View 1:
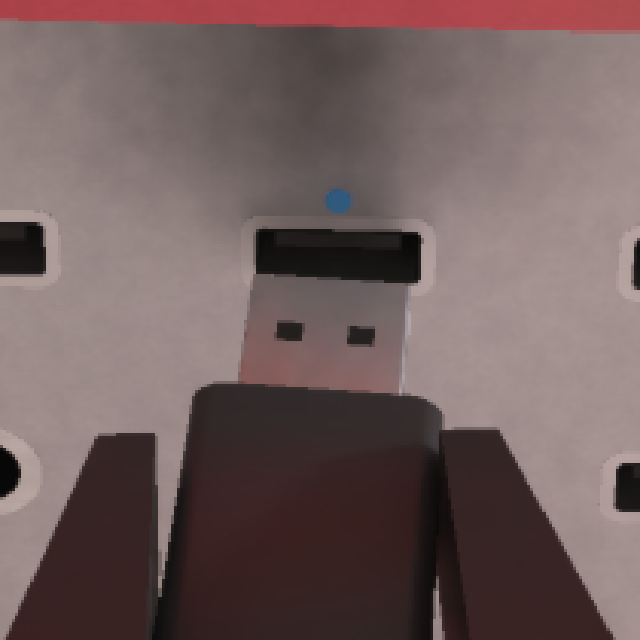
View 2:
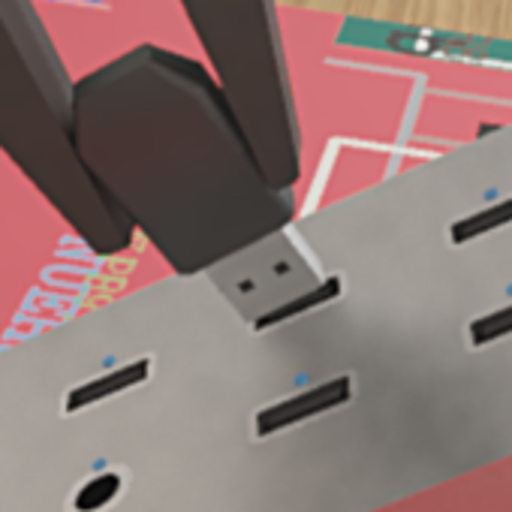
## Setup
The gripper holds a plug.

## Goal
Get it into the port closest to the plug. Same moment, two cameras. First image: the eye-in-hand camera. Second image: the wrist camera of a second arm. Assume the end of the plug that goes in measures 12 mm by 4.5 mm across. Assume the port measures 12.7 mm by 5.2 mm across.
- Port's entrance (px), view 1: (337, 256)
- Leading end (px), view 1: (331, 297)
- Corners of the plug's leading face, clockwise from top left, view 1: (252, 271), (411, 282), (410, 323), (253, 312)
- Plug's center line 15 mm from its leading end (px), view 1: (314, 455)
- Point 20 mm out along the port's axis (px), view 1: (333, 443)
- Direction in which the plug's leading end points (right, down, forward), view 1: [0.10, -0.55, 0.83]
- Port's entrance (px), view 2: (296, 303)
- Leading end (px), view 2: (284, 294)
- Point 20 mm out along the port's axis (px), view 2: (226, 186)
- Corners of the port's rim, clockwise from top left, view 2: (254, 310), (338, 273), (341, 295), (254, 332)
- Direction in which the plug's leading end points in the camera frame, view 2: [0.48, 0.61, 0.63]
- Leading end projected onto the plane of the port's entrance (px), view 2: (294, 311)
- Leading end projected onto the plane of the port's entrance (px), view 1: (332, 272)
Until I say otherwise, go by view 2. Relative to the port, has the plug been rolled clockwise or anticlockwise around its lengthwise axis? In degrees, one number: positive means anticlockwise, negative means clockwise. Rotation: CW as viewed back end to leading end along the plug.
0.0
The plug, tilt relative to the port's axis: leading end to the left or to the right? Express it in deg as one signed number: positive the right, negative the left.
+5.3
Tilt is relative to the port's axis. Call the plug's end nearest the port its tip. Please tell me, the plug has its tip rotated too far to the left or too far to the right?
Too far to the right.
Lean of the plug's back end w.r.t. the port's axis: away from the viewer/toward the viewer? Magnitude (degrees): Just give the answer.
5.5° toward
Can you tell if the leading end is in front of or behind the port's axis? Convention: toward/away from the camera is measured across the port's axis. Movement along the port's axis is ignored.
In front
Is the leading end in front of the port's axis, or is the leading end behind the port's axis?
In front
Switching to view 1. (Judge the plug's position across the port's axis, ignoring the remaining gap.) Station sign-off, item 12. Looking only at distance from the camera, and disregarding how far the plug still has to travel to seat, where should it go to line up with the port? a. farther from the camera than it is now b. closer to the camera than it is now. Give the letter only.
b
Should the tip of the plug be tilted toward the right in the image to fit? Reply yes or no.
no
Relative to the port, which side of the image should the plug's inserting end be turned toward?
Left
